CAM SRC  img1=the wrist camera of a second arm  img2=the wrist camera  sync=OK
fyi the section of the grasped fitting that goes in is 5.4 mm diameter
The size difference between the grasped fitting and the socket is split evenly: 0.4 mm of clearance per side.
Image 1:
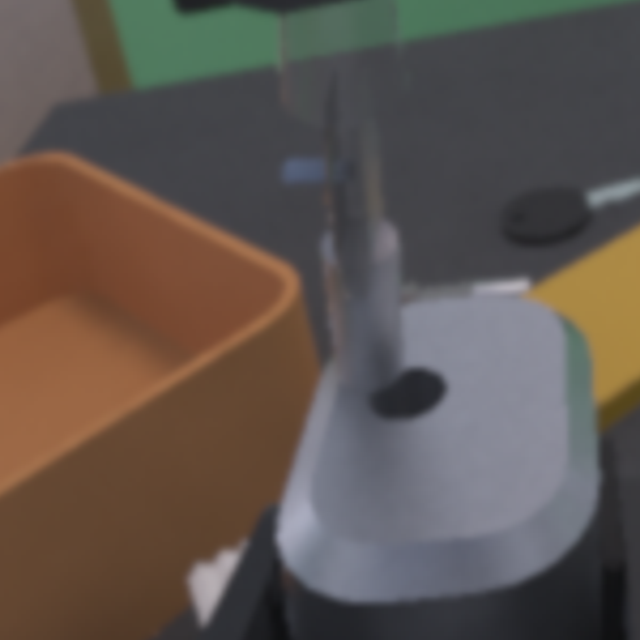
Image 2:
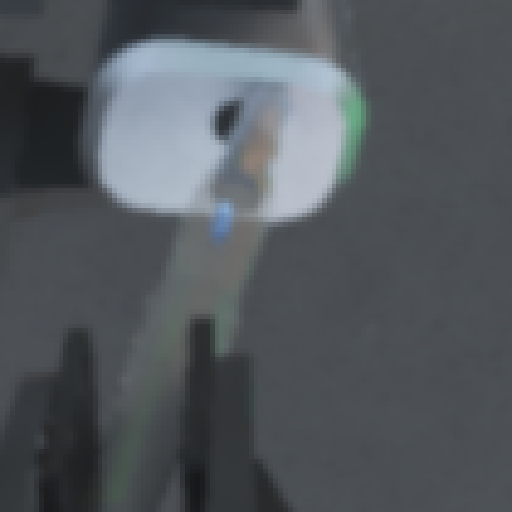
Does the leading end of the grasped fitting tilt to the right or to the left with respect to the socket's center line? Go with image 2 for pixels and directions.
right
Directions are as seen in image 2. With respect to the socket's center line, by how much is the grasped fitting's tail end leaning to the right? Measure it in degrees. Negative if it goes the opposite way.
-15
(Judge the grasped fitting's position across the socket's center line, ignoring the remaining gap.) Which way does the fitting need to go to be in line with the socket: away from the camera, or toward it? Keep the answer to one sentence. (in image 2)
It needs to go away from the camera.
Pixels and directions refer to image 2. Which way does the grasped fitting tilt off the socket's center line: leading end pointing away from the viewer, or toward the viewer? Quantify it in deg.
0°
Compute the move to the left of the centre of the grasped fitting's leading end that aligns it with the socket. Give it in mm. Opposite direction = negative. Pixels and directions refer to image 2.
3.3
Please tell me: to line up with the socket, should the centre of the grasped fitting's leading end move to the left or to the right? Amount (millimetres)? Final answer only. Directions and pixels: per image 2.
left, 3.3 mm
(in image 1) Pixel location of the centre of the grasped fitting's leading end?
(371,365)
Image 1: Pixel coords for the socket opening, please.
(408,393)
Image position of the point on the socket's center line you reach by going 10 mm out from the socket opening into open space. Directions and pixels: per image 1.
(399,286)
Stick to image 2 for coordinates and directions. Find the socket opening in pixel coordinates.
(239,123)
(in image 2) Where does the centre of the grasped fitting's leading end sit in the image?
(269,105)
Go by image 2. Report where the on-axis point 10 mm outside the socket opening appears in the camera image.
(239,183)
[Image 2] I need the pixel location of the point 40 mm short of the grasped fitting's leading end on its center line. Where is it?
(152,417)
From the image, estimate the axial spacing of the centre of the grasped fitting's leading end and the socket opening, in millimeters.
0.8 mm
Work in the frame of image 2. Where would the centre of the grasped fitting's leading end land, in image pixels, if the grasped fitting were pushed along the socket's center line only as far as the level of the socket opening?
(268,101)
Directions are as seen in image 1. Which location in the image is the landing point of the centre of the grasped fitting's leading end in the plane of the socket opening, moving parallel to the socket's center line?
(372,373)
